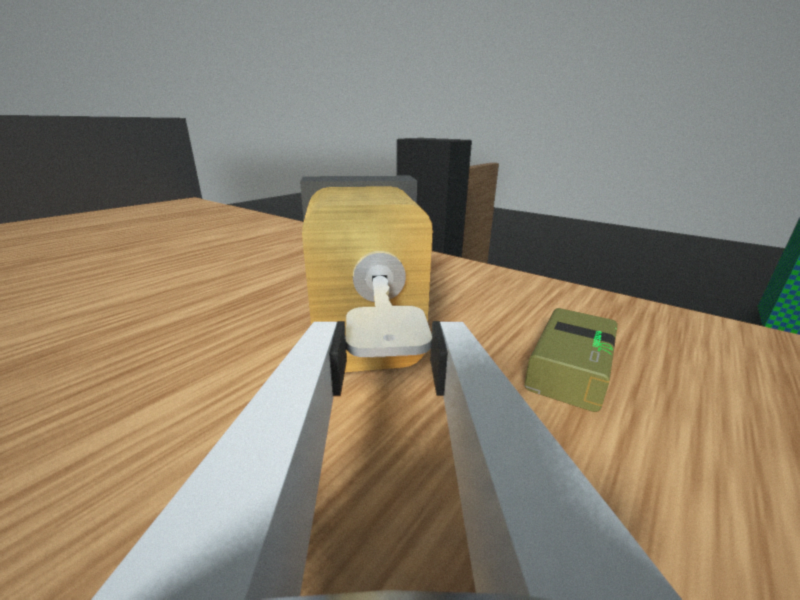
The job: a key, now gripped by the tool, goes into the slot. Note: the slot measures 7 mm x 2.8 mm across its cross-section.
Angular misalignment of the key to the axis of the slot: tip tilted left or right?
Right
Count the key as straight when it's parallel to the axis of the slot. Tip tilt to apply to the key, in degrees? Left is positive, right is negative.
+3.5°
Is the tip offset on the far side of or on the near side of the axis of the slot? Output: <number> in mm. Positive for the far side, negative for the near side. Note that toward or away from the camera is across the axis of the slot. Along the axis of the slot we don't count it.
+0.1
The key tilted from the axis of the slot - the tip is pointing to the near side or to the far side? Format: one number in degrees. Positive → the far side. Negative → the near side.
-0.1
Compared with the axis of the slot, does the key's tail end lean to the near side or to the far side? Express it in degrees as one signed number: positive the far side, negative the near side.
+0.1
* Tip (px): [380, 278]
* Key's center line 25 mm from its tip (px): [383, 303]
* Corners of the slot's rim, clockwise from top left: [371, 275], [387, 274], [387, 280], [371, 281]
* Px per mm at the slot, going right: 2.2
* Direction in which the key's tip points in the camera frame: [-0.10, -0.45, 0.89]
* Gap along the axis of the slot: 0.2 mm
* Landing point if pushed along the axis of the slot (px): [379, 278]
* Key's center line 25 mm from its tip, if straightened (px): [387, 302]
